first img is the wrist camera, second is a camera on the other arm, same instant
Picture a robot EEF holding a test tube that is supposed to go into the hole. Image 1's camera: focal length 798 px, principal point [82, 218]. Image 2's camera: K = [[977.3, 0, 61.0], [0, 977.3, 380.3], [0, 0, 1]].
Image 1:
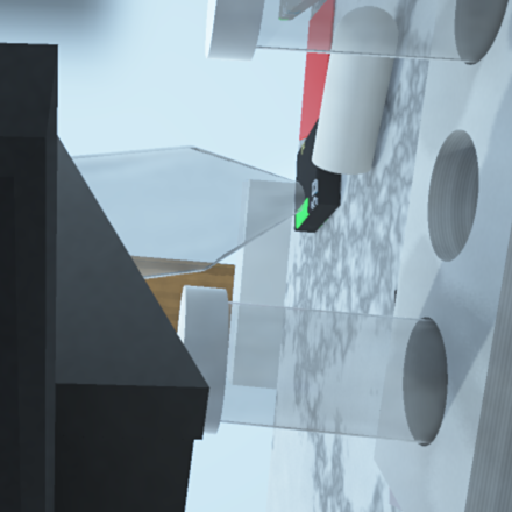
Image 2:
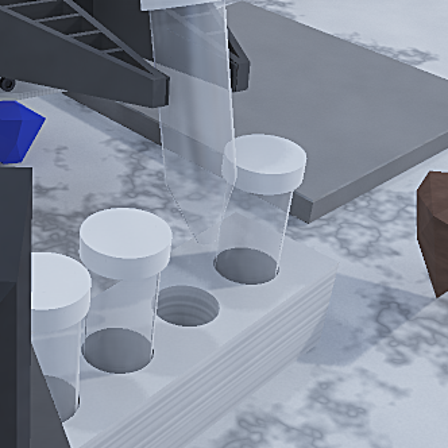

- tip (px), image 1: [297, 196]
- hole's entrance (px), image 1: [451, 195]
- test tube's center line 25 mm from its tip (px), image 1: [132, 215]
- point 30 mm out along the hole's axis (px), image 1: [233, 178]
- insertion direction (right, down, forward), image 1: [0.99, 0.08, -0.08]
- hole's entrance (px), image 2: [185, 305]
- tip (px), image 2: [206, 242]
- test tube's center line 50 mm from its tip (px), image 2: [189, 37]
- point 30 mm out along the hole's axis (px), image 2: [197, 209]
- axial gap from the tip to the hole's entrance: 20.5 mm
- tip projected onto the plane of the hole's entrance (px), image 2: [197, 306]
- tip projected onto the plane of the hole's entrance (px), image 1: [442, 208]

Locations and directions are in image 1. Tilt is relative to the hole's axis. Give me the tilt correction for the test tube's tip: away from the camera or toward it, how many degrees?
Toward the camera, 19.1°

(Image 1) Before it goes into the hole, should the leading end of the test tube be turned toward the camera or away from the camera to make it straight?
toward

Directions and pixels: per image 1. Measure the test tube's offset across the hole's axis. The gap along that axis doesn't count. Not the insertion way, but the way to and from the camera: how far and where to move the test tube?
2.7 mm closer to the camera

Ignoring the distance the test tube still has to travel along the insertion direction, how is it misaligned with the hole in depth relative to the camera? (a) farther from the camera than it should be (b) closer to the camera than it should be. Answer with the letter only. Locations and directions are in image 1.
a

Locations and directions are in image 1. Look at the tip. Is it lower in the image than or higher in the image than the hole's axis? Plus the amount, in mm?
lower, 1.8 mm
